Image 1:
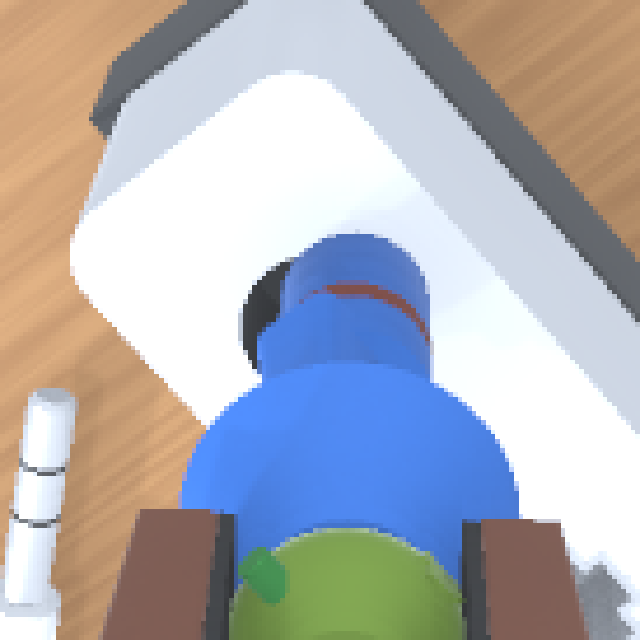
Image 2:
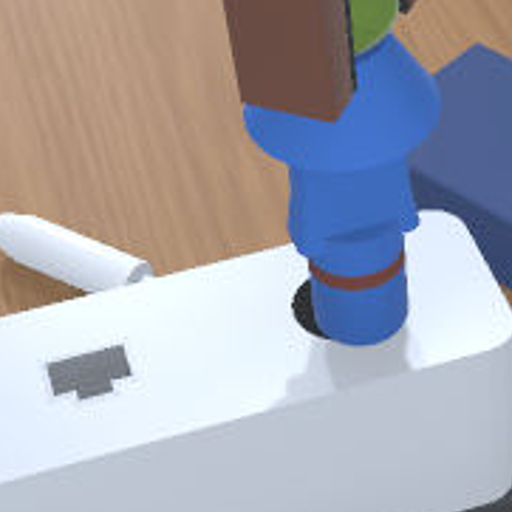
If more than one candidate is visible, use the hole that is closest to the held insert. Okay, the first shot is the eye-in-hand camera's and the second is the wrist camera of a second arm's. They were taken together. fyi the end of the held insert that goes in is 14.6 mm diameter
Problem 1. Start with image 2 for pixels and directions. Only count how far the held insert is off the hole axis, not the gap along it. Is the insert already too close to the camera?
Yes

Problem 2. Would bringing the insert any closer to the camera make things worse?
Yes

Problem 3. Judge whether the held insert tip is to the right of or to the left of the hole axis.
right

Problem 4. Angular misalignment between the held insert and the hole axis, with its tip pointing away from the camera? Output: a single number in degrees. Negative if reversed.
0

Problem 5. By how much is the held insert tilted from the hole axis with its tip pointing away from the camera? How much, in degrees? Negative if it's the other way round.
0
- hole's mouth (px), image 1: (321, 328)
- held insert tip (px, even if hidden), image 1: (354, 297)
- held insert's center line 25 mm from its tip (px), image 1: (351, 420)
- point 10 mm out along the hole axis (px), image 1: (317, 373)
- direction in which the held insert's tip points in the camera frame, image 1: [0.02, -0.27, 0.96]
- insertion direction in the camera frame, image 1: [0.03, -0.26, 0.97]
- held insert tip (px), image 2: (361, 313)
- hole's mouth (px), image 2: (343, 303)
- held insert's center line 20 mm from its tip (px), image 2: (352, 217)
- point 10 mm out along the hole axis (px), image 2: (340, 256)
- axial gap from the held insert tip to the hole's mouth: 2.4 mm
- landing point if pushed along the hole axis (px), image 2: (362, 324)
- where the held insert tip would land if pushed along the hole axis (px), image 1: (355, 287)
